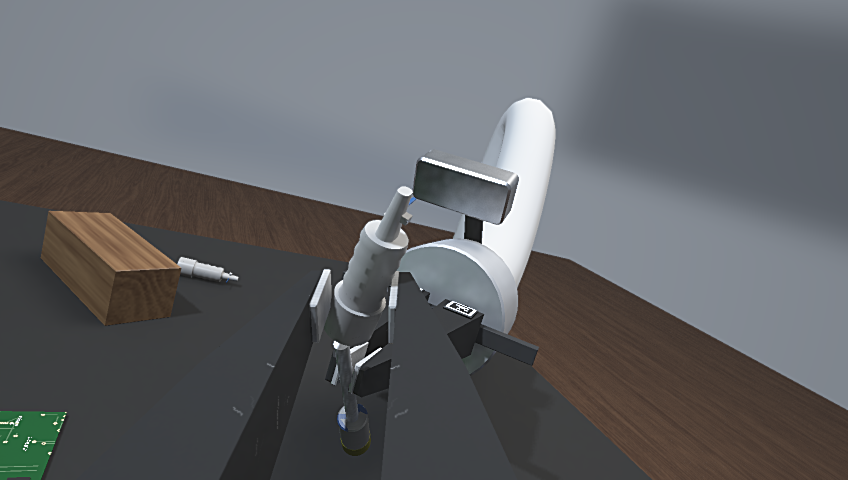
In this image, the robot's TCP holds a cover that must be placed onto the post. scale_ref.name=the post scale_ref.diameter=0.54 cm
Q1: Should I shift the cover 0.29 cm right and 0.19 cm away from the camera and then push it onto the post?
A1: Not yet. That move goes the wrong way. Tilt the cover's rear end 22° left and 5° toward the camera, pivoting on its leading end. Shift the cover 0.29 cm left and 0.19 cm away from the camera. Then push it straight on.
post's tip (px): (341, 343)
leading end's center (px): (347, 326)
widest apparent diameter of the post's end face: 16 px
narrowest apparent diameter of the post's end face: 13 px
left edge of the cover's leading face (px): (322, 324)
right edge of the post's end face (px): (349, 341)
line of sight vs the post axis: 34°
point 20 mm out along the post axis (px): (336, 308)
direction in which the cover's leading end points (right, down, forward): [-0.37, 0.78, 0.51]
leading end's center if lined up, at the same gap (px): (338, 323)
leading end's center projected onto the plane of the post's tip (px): (350, 346)
